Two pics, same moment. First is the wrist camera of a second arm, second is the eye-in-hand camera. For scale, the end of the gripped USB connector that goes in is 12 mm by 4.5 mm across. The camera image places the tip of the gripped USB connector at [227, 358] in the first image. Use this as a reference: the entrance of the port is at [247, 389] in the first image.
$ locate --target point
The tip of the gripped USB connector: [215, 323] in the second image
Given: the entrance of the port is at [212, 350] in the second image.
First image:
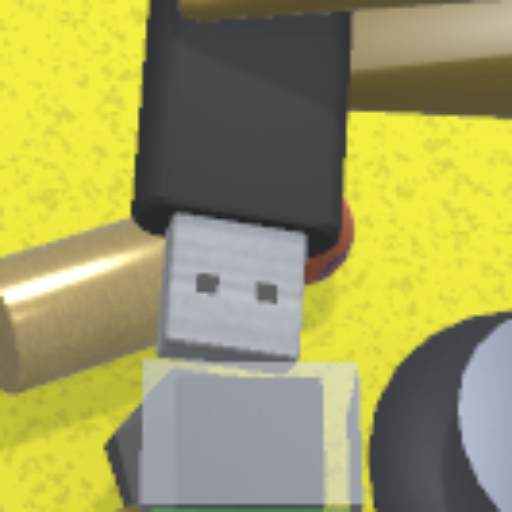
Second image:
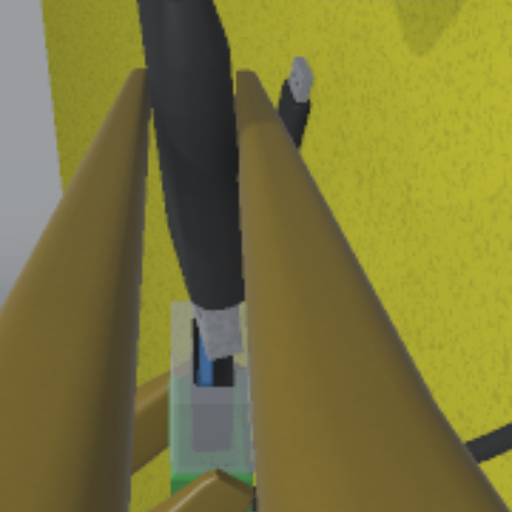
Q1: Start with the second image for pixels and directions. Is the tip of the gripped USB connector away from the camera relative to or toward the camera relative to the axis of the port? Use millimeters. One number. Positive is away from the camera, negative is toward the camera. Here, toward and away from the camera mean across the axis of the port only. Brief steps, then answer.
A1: The second image: tip at [215, 323], port at [212, 350]
The first image: tip at [227, 358], port at [247, 389]
Let g be the gap along the axis, d the offset away from the second image's camera, and s the offset to the right in the second image
s ≈ 0.2 mm
In the second image it looks 3.5 mm out along the axis: 0.71 g + 0.71 d = 3.5
In the first image it looks -1.8 mm across the axis (right is positive): -1.0 d + 0.01 s = -1.8
Solving: g = 3.1 mm, d = 1.8 mm
Answer: 1.8
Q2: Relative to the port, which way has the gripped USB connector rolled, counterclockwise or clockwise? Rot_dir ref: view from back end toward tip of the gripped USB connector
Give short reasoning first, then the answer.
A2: Across its tip, its midline runs from [198, 327] to [232, 319]
Matched to the port, that would run from [197, 324] to [232, 321]
So it's rolled about 11° counterclockwise
Answer: counterclockwise
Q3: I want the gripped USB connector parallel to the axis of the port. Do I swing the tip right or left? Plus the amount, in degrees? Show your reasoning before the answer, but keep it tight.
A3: Tip at [215, 323]
30 mm back along its center line: [195, 145]
If it were straight, that would be at [222, 133]
The difference has a component of 26.1 px left
At about 8.77 px/mm, that's 26.1 / 8.77 = 3.0 mm
Its back end leans asin(3.0 / 30) = 6° that way, so its tip points right
Answer: 6° left
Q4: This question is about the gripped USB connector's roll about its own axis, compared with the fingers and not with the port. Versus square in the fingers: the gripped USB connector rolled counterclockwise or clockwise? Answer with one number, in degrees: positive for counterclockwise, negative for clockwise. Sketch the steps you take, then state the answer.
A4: Across its tip, its midline runs from [198, 327] to [232, 319]
Square in the fingers, that would run from [197, 324] to [232, 322]
So it's rolled about 13° counterclockwise
Answer: 13
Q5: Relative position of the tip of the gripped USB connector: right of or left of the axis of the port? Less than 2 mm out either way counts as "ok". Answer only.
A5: ok
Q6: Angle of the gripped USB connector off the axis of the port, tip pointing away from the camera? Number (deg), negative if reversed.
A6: 4
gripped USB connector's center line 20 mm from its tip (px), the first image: [241, 150]
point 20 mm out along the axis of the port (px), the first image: [245, 190]
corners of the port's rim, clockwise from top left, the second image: [191, 316], [230, 316], [235, 386], [194, 387]
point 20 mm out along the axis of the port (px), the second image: [217, 231]
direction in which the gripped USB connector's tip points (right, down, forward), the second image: [0.07, 0.76, 0.65]
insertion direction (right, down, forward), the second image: [-0.03, 0.80, 0.59]
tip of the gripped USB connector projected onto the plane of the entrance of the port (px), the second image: [214, 340]
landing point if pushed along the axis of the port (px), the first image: [227, 390]
